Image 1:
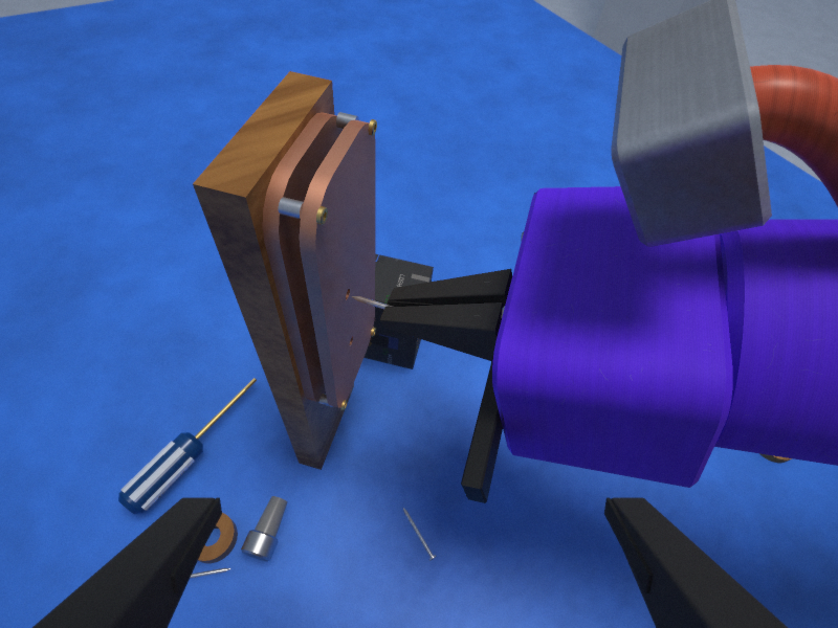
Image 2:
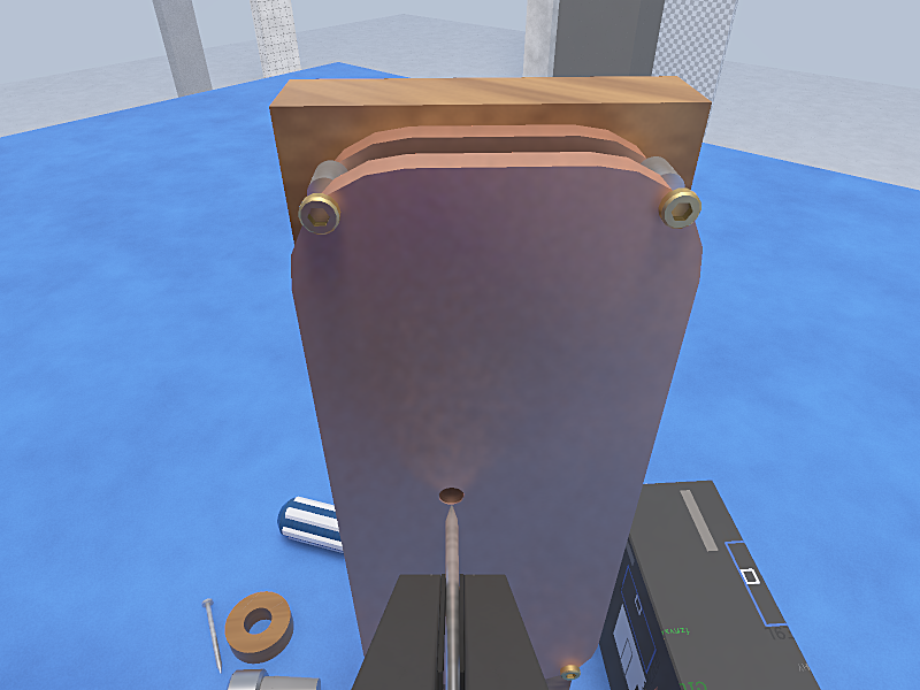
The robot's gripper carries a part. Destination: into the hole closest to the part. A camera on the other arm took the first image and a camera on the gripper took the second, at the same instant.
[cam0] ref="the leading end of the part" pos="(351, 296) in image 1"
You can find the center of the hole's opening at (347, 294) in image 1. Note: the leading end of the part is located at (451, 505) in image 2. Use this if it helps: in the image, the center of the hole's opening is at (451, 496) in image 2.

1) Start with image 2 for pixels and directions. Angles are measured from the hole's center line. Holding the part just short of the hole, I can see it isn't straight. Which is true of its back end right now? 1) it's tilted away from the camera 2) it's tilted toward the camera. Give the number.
1

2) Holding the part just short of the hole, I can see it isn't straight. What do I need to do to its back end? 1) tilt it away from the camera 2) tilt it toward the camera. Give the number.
2

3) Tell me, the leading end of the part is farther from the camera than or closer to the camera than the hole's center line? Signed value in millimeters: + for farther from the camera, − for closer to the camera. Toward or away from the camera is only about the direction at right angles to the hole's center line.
1

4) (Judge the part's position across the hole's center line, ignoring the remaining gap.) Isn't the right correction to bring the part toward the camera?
Yes

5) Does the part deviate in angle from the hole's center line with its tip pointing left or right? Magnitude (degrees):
right, 1 degree

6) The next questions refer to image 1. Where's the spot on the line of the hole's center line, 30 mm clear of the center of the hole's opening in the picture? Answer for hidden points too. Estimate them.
(420, 313)

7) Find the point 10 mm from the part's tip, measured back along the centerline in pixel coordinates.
(375, 303)

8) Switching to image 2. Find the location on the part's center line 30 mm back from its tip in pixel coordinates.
(453, 681)

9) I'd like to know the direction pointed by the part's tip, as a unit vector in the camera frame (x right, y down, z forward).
[-0.02, -0.63, 0.77]

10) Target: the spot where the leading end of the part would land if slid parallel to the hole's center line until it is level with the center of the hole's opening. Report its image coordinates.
(451, 499)

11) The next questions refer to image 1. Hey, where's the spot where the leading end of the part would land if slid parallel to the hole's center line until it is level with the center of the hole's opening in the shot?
(347, 295)

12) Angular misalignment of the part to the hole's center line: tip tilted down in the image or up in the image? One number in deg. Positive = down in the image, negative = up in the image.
-2

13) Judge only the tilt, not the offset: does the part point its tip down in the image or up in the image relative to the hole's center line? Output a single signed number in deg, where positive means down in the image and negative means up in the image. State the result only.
-2
